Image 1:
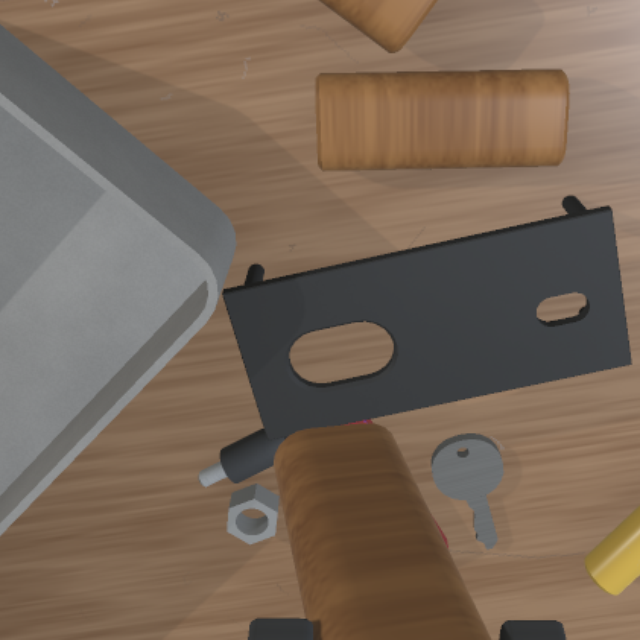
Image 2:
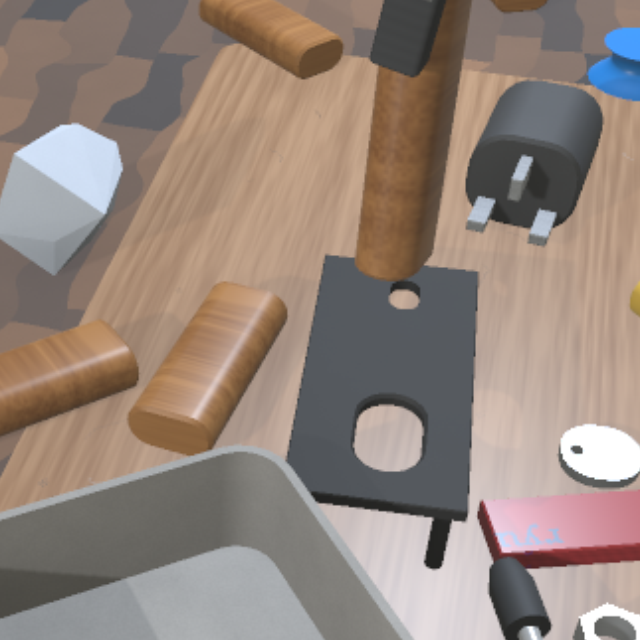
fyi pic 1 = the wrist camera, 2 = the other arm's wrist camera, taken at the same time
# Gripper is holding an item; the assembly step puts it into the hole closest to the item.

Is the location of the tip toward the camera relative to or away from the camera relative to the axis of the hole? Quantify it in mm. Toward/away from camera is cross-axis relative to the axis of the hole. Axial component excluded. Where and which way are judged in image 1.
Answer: toward, 5 mm

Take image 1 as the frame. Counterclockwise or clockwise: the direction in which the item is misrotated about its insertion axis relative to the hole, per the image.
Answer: clockwise

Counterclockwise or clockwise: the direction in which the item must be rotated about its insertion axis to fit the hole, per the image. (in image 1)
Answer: counterclockwise

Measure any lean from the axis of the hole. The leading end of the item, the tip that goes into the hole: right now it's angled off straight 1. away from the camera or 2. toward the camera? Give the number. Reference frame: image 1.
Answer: 1

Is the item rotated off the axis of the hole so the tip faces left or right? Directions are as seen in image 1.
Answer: left

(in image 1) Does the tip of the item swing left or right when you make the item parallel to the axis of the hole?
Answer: right
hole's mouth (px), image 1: (341, 356)
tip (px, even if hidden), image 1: (335, 454)
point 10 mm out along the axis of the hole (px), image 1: (341, 374)
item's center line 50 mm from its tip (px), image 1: (392, 621)
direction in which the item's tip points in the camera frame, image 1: [-0.23, -0.28, 0.93]
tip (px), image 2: (393, 261)
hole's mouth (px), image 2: (389, 431)
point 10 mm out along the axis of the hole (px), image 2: (394, 402)
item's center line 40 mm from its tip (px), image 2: (417, 92)
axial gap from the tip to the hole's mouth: 54 mm
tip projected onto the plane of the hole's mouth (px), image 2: (370, 428)
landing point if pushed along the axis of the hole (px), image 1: (337, 340)

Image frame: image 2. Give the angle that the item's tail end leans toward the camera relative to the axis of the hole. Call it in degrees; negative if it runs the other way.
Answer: -12
